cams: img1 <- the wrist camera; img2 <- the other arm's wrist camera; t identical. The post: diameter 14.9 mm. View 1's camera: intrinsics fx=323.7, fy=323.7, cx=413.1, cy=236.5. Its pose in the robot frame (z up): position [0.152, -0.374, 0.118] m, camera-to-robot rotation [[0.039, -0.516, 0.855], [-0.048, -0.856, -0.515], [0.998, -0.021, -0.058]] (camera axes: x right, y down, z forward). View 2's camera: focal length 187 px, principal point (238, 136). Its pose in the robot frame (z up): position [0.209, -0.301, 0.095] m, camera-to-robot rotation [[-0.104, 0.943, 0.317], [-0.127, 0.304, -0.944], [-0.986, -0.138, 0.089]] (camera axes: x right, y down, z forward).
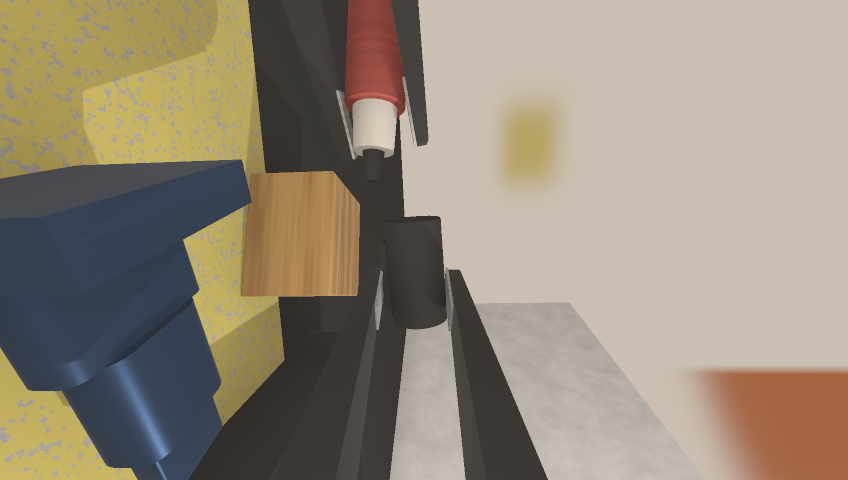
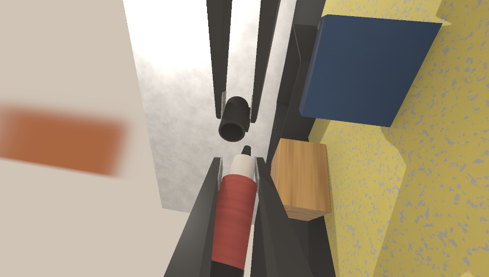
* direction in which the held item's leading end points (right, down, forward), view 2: [-0.11, 0.64, -0.76]
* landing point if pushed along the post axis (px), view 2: (227, 145)
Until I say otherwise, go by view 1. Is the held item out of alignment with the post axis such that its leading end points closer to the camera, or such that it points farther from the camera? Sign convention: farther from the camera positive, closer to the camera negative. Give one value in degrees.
-11
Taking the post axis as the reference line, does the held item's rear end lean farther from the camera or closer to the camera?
farther
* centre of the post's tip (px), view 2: (247, 147)
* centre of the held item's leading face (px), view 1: (412, 218)
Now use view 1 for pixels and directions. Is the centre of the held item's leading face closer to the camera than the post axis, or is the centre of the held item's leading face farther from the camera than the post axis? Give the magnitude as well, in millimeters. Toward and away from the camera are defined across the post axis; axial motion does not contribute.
0.7 mm farther
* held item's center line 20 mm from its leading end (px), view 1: (417, 276)
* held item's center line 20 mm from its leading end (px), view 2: (235, 116)
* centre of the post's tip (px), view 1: (372, 181)
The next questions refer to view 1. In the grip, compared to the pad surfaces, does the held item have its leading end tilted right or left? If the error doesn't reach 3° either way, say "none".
left
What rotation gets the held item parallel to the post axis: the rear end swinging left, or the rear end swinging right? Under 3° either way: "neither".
left
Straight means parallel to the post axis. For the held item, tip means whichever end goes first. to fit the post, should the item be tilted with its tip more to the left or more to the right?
right
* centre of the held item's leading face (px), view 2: (231, 132)
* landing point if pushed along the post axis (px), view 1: (413, 183)
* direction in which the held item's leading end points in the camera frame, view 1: [-0.08, -0.99, -0.15]
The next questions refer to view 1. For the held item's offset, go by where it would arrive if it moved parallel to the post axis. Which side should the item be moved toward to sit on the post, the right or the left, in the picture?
left
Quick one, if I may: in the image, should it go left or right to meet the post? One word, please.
left
